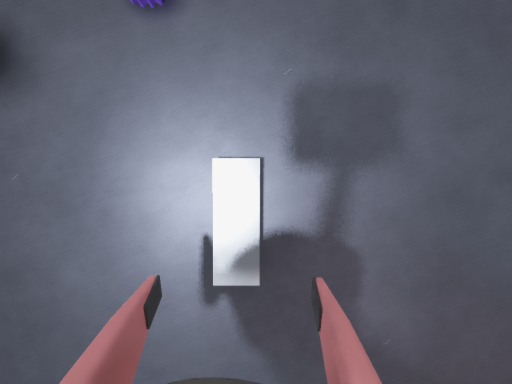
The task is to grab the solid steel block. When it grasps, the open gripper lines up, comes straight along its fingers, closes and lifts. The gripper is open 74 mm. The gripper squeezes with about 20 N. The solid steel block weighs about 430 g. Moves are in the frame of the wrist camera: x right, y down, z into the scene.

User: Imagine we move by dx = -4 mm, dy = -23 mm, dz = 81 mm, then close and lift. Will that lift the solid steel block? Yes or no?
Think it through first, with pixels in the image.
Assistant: Open fingertips: (185, 223) and (287, 225)
Their height above the table: 8 mm
Way in: clear.
The fingers overlap it by 15 mm from their tips.
Width at the pads: 31 mm
Once gripped, the pads press on it head-on.
Weight: about 430 g
Center of mass: (237, 220)
The pads can hold that.
Answer: Yes
